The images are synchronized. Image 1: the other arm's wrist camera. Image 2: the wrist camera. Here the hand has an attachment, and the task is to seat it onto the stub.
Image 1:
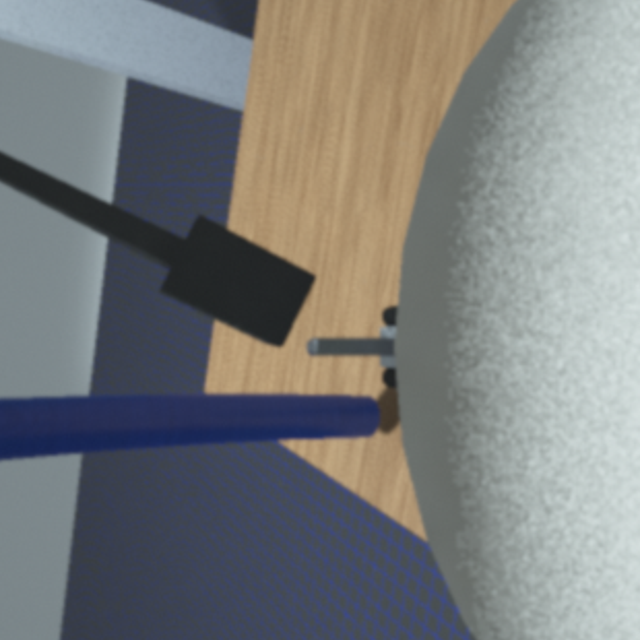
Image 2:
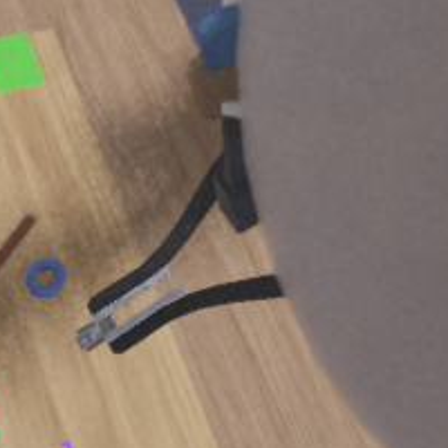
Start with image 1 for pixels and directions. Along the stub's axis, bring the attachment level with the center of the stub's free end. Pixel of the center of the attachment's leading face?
(377, 313)

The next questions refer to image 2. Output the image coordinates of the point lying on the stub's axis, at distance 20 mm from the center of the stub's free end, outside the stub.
(87, 337)

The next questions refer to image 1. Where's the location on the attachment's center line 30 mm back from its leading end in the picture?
(76, 205)

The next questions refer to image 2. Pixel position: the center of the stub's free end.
(90, 335)

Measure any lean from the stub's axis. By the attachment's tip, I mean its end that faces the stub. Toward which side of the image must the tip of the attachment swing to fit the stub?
Left

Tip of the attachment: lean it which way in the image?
Left

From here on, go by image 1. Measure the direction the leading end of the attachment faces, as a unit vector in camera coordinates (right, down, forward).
[0.84, 0.43, 0.32]

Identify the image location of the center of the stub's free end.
(308, 346)

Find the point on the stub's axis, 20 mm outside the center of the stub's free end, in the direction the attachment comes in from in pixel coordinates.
(213, 346)

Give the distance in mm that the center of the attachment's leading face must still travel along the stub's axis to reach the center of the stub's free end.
12.6 mm

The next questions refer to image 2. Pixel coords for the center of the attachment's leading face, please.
(250, 207)

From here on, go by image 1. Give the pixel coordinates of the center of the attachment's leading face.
(291, 312)

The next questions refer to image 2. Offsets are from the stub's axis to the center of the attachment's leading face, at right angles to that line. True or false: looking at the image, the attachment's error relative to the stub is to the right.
True

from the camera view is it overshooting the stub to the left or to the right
to the right

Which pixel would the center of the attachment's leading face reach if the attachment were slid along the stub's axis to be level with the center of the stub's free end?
(243, 213)

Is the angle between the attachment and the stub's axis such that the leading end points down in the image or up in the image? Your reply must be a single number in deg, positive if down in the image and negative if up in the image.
22

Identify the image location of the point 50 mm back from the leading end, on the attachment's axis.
(235, 88)

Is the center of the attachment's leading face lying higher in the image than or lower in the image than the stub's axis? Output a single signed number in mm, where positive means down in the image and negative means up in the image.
-31.9

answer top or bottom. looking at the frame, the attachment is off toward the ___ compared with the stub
top

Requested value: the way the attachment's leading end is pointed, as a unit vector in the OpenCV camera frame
[0.07, 0.66, 0.74]
